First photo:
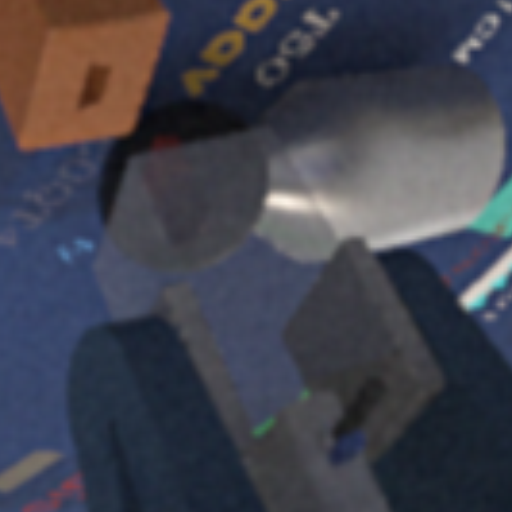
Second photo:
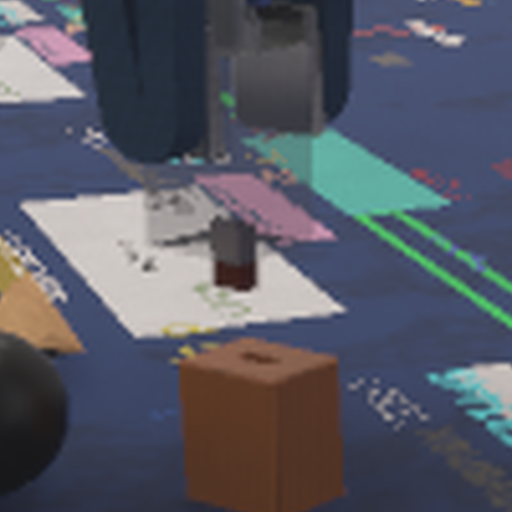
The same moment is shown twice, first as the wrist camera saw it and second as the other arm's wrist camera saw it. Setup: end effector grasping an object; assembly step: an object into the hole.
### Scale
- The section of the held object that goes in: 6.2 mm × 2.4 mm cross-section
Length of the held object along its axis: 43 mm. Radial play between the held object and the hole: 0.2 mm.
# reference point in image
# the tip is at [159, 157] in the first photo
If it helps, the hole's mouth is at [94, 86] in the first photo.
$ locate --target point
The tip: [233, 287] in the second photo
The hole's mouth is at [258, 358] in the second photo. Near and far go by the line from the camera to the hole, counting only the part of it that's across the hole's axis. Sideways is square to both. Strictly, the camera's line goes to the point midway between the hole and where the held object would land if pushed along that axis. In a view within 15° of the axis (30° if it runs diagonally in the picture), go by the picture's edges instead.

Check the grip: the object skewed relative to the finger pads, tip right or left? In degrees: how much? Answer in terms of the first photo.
right, 0.9 degrees
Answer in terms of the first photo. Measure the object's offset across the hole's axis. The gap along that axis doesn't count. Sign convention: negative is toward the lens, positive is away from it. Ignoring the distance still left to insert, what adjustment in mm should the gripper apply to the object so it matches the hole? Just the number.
-2.0
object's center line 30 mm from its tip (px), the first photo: [284, 420]
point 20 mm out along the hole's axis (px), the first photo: [167, 240]
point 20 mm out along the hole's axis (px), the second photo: [249, 206]
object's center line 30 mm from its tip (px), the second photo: [223, 50]
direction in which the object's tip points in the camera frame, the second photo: [-0.03, 0.95, 0.30]
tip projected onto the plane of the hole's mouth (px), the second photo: [237, 364]
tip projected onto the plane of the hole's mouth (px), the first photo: [123, 84]
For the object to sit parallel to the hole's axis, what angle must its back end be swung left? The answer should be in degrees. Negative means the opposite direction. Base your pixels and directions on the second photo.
1.0
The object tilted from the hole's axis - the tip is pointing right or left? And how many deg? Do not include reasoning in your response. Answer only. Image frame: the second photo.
left, 1.0 degrees
